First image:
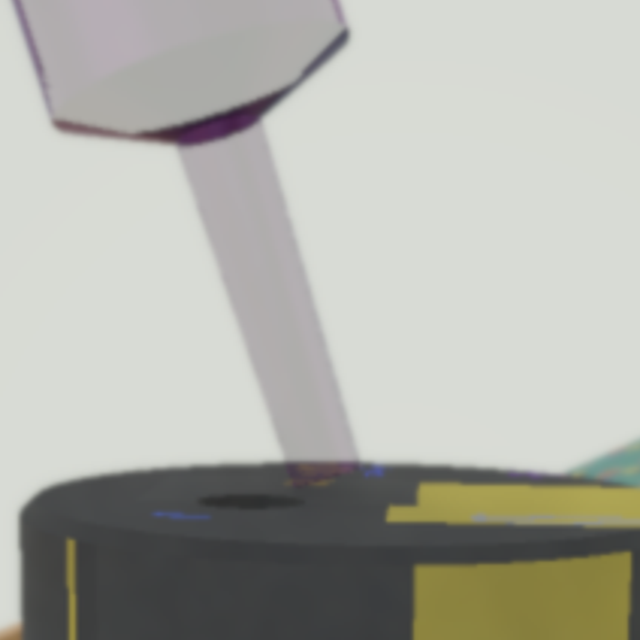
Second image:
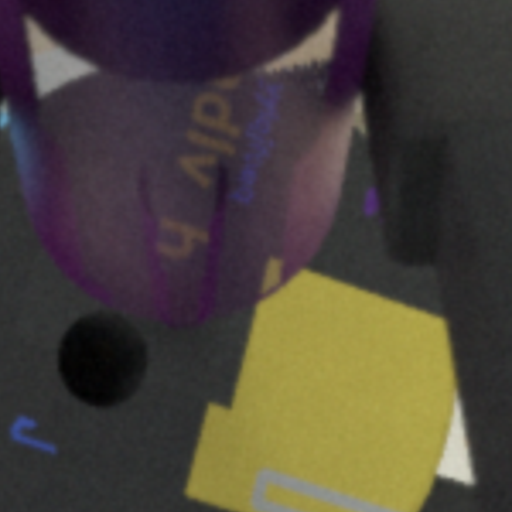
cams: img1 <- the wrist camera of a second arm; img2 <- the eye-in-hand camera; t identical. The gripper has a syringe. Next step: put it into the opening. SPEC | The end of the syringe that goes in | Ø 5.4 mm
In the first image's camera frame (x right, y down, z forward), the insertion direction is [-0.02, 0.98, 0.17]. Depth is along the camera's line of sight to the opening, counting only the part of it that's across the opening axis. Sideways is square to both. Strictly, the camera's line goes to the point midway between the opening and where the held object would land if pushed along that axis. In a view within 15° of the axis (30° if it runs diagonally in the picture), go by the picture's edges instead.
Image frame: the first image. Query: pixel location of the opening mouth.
x=250, y=501
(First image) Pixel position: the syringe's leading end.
x=328, y=477
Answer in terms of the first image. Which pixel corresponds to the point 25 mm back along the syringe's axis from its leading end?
x=199, y=73
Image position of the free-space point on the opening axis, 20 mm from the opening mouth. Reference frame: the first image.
x=251, y=141
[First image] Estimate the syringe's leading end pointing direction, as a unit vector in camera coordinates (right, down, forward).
[0.30, 0.95, 0.09]
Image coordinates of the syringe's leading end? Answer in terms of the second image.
x=184, y=299
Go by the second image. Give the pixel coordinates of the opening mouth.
x=103, y=359
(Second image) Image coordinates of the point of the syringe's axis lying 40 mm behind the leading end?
x=181, y=47
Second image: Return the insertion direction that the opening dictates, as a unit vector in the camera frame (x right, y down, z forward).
[-0.33, 0.39, 0.86]
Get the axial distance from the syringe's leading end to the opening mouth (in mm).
0.9 mm
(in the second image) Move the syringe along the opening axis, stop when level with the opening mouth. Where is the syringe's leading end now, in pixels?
x=180, y=301
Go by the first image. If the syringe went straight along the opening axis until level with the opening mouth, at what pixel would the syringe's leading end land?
x=328, y=491
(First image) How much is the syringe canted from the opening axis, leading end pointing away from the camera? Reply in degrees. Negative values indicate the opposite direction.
-6
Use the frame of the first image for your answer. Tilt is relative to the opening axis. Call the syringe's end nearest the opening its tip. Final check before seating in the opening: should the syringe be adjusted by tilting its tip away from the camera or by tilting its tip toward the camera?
It should be adjusted by tilting its tip 6° away from the camera.
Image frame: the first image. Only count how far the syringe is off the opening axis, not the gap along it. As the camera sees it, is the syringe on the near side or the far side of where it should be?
the far side
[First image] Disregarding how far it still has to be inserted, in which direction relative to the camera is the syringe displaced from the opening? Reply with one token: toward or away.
away
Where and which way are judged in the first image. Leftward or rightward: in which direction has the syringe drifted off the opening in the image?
Rightward
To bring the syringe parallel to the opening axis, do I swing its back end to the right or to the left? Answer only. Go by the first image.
Right
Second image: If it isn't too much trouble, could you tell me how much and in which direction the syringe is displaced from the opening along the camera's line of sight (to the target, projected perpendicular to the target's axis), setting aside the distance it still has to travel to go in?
6.8 mm away from the camera
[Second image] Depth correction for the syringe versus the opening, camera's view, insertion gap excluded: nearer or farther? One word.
nearer
